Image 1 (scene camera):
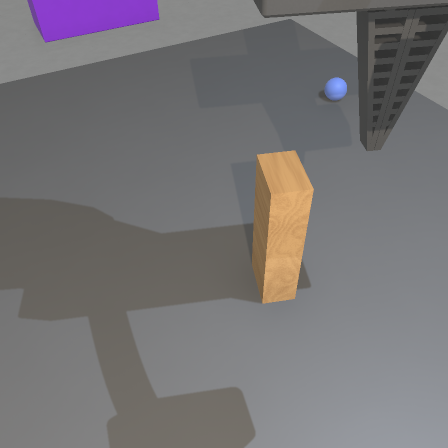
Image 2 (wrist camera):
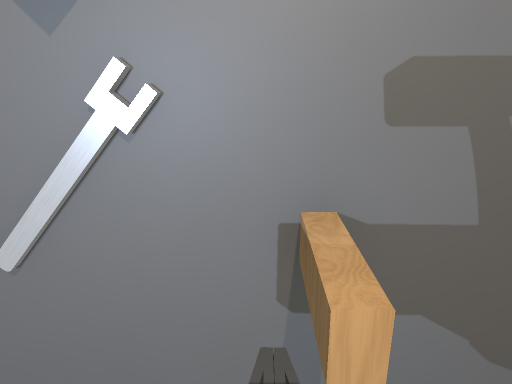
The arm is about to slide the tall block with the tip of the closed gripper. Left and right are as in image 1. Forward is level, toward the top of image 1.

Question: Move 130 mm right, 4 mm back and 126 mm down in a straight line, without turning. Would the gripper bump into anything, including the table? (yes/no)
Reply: no
